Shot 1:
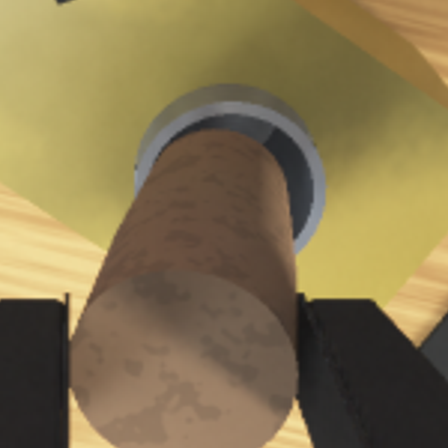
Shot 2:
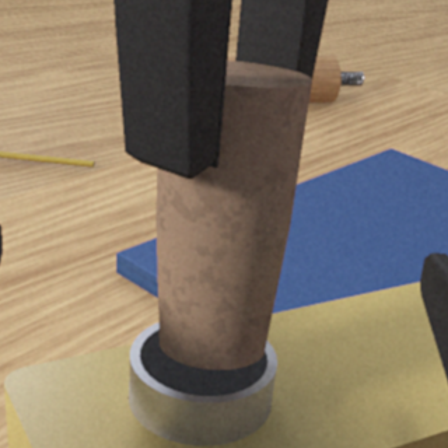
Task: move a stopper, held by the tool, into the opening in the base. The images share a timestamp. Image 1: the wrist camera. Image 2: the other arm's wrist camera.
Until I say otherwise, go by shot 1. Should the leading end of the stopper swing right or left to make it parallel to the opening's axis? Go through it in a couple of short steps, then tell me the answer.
Leading end at (216, 194)
30 mm back along its center line: (194, 305)
If it were straight, that would be at (229, 290)
The difference has a component of 37.4 px left
At about 9.63 px/mm, that's 37.4 / 9.63 = 3.9 mm
Its rear end leans asin(3.9 / 30) = 7° that way, so its leading end points right
Final answer: left

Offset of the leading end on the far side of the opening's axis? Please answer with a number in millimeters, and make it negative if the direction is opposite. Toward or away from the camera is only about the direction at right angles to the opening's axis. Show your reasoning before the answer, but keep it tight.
Shot 1: leading end at (216, 194), opening at (229, 194)
Shot 2: leading end at (212, 343), opening at (204, 355)
Let g be the gap along the axis, d the offset away from shot 1's camera, and s the offset to the right in shot 1
s ≈ -1.6 mm
In shot 1 it looks -0.2 mm out along the axis: 0.34 g + 0.94 d + 0.01 s = -0.2
In shot 2 it looks 2.1 mm out along the axis: 0.81 g + 0.17 d - 0.56 s = 2.1
Solving: g = 1.7 mm, d = -0.8 mm
Final answer: -0.8

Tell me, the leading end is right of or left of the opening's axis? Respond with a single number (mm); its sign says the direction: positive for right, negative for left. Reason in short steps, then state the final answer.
Leading end at (216, 194), opening at (229, 194)
Gap along the axis ≈ 1.6 mm
Pushed straight in, it lands at (216, 190)
Its miss has a component of 12.9 px left
Scale that way ≈ 7.99 px/mm
Offset = 12.9 / 7.99 = 1.6 mm
Final answer: -1.6

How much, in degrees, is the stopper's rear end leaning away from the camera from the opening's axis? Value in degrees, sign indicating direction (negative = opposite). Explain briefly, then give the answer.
If it were straight, the stopper would be seen about 20° from end-on
It's seen about 23° from end-on
Its rear end leans 23 - 20 = 3° away from the camera, so its leading end points toward the camera
Final answer: 3
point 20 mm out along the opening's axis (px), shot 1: (239, 253)
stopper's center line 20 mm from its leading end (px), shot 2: (222, 229)
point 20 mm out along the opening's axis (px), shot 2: (213, 248)
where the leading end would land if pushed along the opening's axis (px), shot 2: (211, 351)
